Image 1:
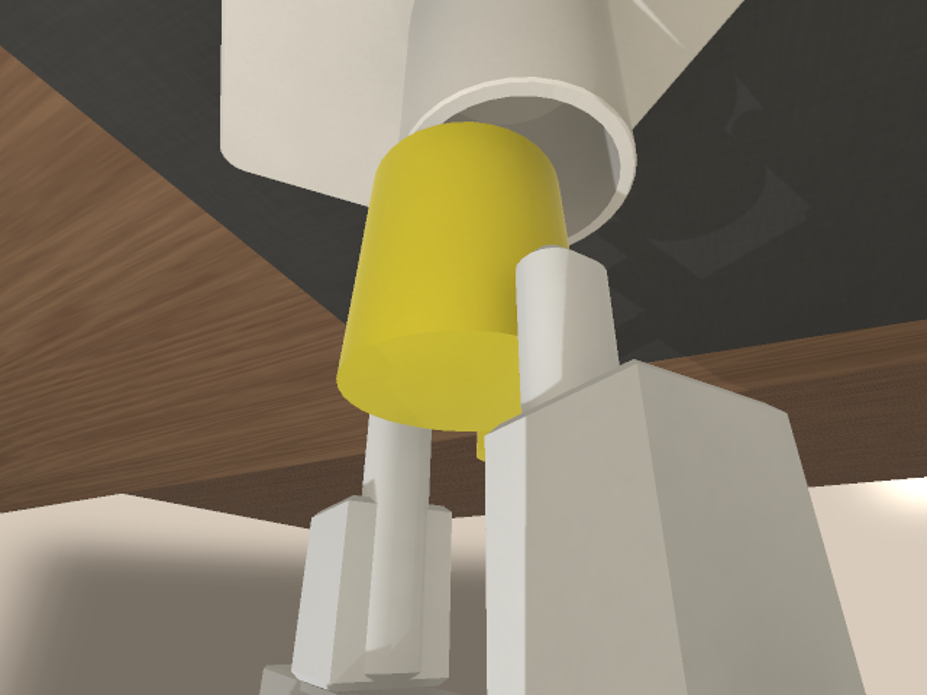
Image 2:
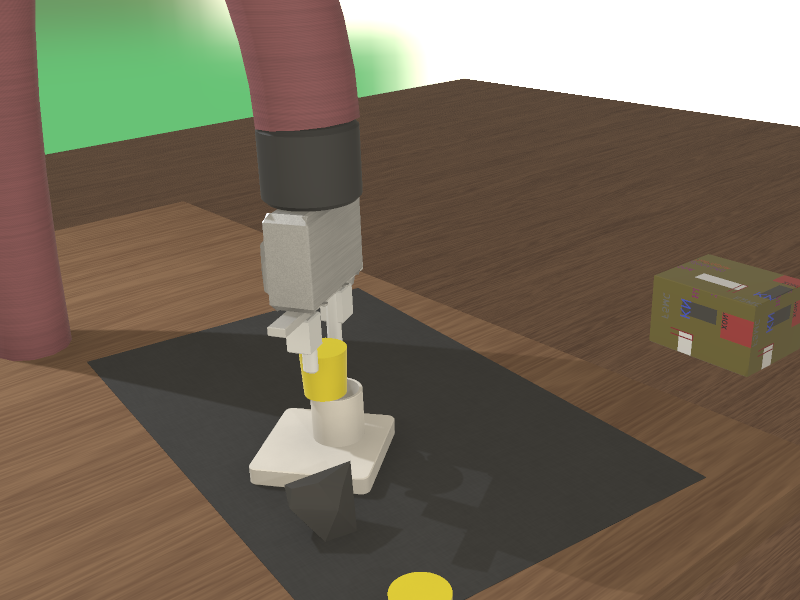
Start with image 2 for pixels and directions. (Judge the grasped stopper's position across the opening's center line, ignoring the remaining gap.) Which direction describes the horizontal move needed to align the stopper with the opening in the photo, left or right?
Right
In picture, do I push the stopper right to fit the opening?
Yes
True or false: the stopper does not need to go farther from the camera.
False
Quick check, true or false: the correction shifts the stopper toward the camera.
False
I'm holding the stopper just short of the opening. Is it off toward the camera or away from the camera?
It's off toward the camera.
